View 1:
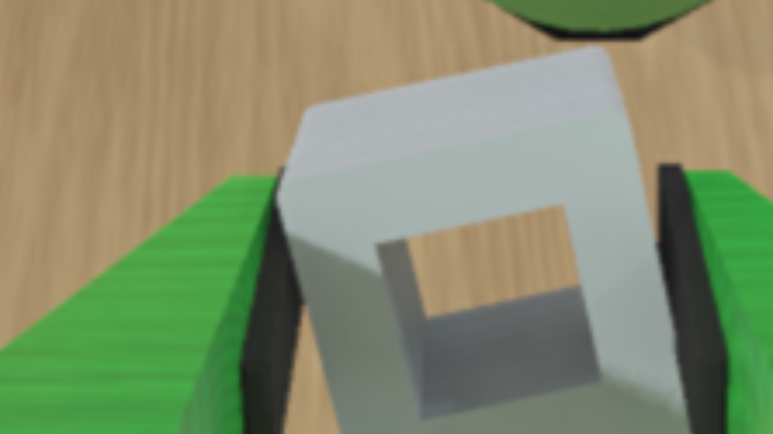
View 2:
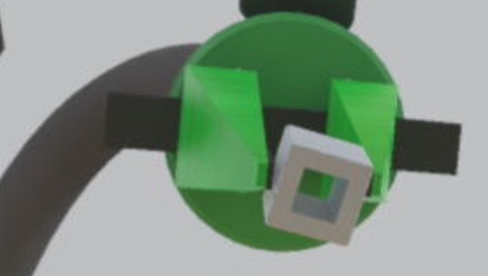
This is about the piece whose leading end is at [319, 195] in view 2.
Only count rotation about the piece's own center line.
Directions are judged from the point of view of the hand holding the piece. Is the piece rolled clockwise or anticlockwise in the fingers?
Anticlockwise
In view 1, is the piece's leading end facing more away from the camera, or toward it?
Away
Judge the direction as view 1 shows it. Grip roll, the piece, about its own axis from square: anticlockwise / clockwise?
Anticlockwise
